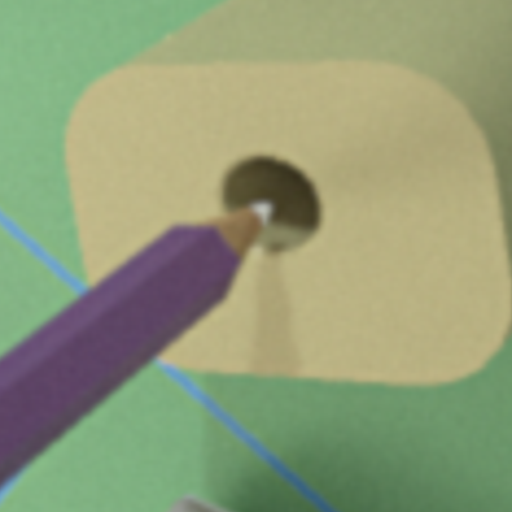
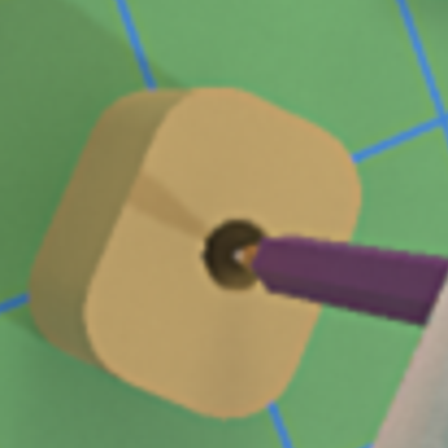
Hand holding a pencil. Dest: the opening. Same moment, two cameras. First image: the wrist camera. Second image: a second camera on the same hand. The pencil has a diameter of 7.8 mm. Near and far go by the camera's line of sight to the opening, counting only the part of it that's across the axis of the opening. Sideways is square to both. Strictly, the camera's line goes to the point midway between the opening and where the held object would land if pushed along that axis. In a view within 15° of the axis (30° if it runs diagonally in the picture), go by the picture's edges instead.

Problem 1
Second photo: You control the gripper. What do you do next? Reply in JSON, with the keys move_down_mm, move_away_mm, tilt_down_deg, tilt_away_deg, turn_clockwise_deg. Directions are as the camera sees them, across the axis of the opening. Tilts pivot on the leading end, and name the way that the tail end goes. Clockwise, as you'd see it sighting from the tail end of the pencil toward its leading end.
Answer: {"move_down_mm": 0.0, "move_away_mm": 0.0, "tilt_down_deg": 0, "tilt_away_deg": 0, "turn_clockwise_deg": 0}
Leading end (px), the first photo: (267, 207)
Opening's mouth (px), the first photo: (269, 205)
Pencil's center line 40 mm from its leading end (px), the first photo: (66, 368)
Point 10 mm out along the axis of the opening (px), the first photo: (224, 241)
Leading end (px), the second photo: (239, 255)
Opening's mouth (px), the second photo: (238, 255)
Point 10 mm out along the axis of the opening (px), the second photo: (264, 260)
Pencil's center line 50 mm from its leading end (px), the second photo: (398, 285)
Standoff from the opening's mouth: 1 mm
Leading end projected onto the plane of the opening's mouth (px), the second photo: (238, 255)
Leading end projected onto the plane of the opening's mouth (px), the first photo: (269, 205)
